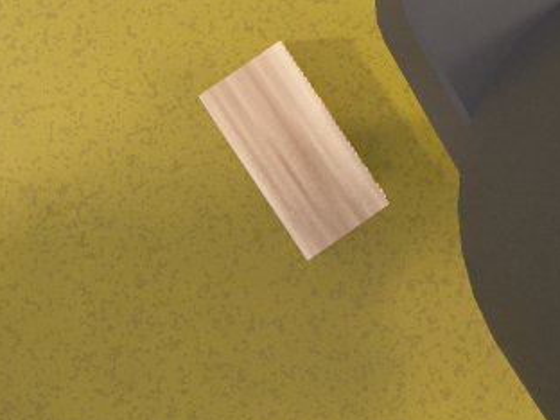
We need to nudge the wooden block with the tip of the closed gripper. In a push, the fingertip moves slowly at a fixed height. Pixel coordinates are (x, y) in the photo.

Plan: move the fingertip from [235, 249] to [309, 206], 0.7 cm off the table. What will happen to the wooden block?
It slides, and turns counterclockwise by about 20° (seen from above).

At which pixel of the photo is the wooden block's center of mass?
[294, 145]

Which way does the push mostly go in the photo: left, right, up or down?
right
